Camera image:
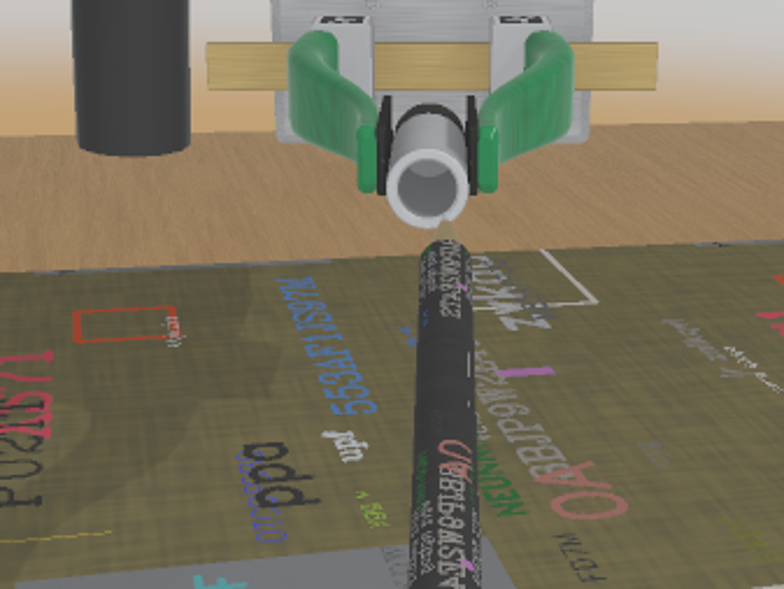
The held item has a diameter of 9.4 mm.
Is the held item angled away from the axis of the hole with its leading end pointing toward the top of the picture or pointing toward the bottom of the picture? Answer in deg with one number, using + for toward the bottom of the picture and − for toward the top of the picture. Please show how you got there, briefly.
Leading end at (445, 215)
50 mm back along its center line: (445, 352)
If it were straight, that would be at (446, 300)
The difference has a component of 53.0 px toward the bottom of the picture
At about 5.79 px/mm, that's 53.0 / 5.79 = 9.2 mm
Its rear end leans asin(9.2 / 50) = 11° that way, so its leading end points toward the top of the picture
=> -11
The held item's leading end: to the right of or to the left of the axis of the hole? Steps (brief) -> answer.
Leading end at (445, 215), hole at (427, 189)
Gap along the axis ≈ 24.5 mm
Pushed straight in, it lands at (445, 183)
Its miss has a component of 18.5 px to the right
Scale that way ≈ 4.73 px/mm
Offset = 18.5 / 4.73 = 3.9 mm
=> right
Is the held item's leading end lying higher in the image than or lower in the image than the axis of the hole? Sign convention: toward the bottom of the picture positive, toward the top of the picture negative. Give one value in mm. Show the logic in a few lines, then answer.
Leading end at (445, 215), hole at (427, 189)
Gap along the axis ≈ 24.5 mm
Pushed straight in, it lands at (445, 183)
Its miss has a component of 6.6 px toward the top of the picture
Scale that way ≈ 4.59 px/mm
Offset = 6.6 / 4.59 = 1.4 mm
=> -1.4
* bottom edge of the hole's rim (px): (427, 218)
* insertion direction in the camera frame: [0.00, -0.33, 0.94]
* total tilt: 11°
